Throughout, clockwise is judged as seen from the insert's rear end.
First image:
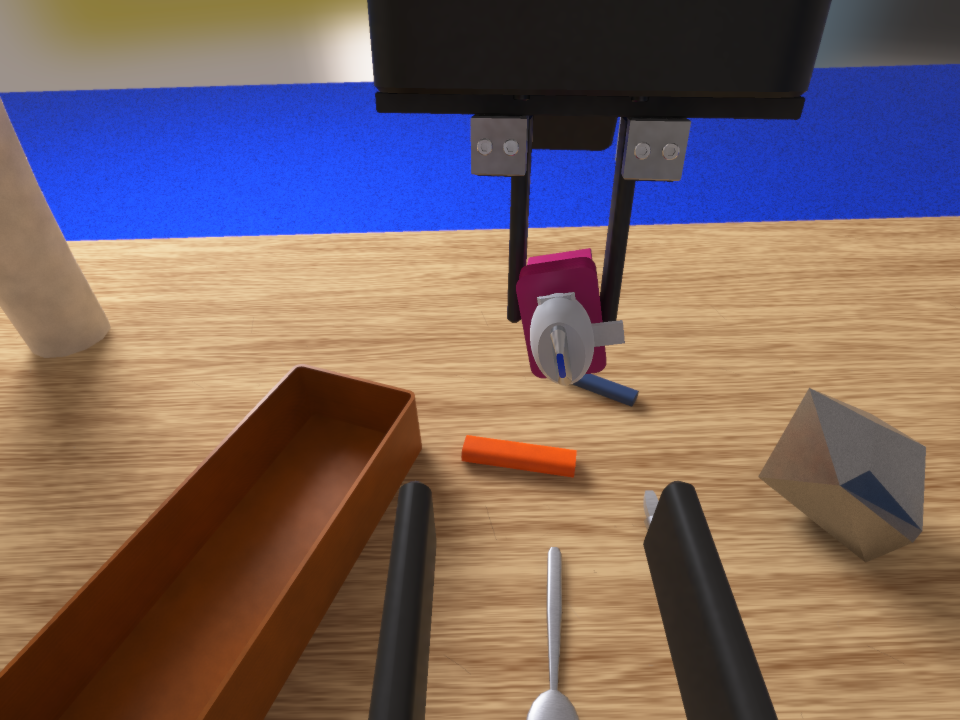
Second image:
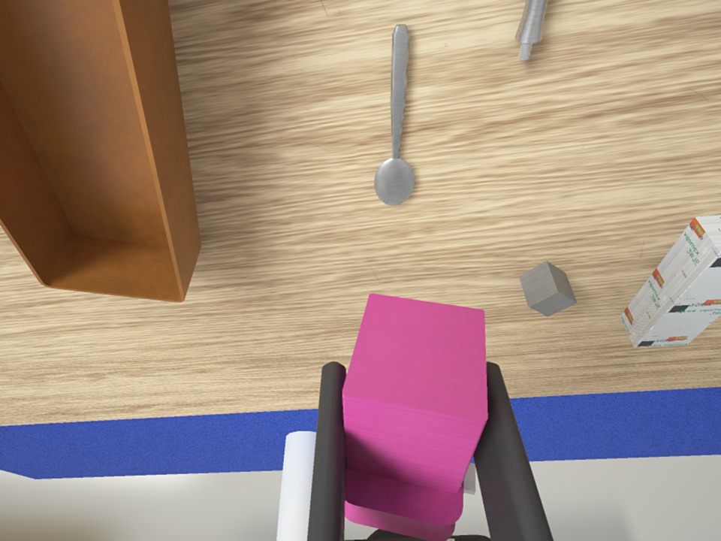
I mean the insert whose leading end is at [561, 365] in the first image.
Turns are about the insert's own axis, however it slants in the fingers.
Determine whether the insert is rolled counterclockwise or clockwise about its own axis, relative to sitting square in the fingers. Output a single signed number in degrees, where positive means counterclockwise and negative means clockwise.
-12
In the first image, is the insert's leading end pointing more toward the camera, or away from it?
toward
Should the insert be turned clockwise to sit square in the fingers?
no
